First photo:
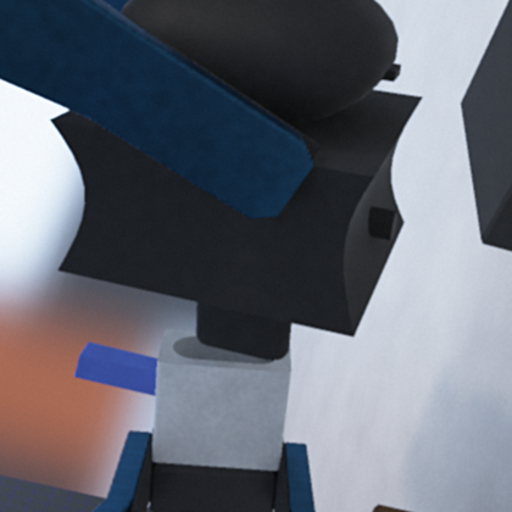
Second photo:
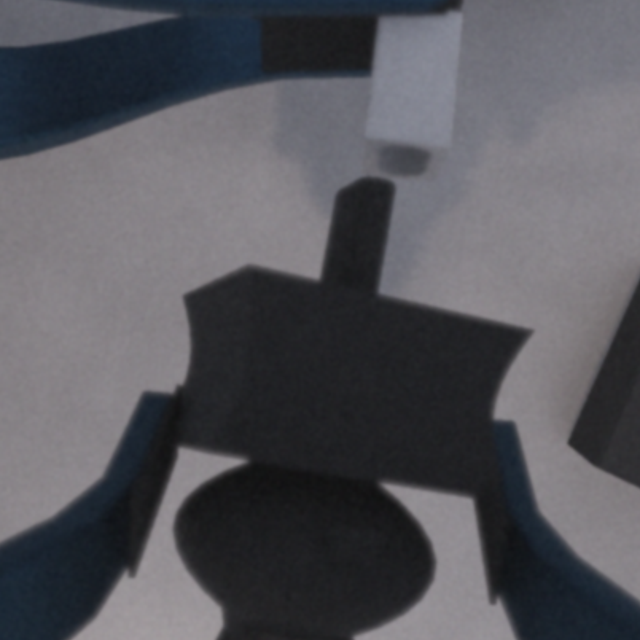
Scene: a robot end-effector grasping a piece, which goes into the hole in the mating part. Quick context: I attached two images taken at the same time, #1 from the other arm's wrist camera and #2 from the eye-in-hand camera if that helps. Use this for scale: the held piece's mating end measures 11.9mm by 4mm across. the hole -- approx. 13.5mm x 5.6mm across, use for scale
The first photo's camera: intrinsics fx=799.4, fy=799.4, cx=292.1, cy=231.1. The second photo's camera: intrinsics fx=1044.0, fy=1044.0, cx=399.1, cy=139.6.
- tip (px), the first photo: (242, 344)
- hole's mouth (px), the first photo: (226, 350)
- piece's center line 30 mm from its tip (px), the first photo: (256, 106)
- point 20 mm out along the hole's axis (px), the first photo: (239, 202)
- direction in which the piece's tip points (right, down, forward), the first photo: [-0.08, 0.90, 0.42]
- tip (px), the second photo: (365, 188)
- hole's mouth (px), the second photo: (402, 161)
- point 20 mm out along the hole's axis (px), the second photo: (383, 346)
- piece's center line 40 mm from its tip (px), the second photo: (295, 575)
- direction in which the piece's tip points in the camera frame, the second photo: [0.16, -0.94, 0.30]
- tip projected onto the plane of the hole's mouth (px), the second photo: (368, 161)
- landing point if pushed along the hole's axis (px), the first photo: (239, 366)
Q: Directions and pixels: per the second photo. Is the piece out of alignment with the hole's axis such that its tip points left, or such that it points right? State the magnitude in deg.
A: right, 3.8 degrees
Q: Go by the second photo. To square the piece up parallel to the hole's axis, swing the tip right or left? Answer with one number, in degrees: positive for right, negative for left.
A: -3.8
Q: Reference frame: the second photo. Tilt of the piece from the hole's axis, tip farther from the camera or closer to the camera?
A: farther
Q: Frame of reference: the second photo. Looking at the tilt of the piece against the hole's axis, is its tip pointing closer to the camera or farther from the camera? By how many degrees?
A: farther, 2.2 degrees
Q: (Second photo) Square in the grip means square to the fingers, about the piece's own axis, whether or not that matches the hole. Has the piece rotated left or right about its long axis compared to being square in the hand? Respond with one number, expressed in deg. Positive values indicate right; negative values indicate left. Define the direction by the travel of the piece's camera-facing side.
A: 18.3
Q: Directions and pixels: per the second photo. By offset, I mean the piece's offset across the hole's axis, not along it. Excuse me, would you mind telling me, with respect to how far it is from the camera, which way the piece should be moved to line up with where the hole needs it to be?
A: Nearer the camera
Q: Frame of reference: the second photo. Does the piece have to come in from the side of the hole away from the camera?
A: Yes
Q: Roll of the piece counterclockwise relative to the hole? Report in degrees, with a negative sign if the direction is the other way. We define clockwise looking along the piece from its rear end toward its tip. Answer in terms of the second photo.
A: -18.2
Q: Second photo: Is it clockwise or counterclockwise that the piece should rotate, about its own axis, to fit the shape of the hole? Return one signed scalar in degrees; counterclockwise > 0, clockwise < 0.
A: 18.2
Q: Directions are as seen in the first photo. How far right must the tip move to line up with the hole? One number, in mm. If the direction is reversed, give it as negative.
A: -1.9
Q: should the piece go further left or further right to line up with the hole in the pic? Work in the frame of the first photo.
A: further left
